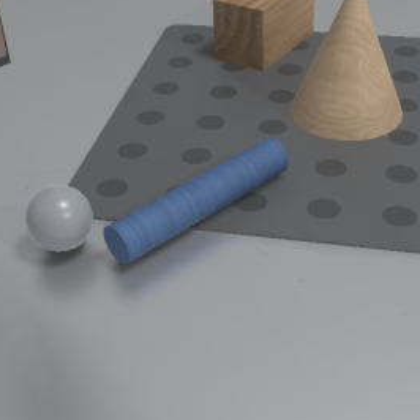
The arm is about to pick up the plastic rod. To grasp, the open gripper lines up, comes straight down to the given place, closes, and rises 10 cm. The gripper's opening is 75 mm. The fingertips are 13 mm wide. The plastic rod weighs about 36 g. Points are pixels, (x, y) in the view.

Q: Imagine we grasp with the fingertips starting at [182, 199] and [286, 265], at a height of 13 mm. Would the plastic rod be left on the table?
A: Yes.
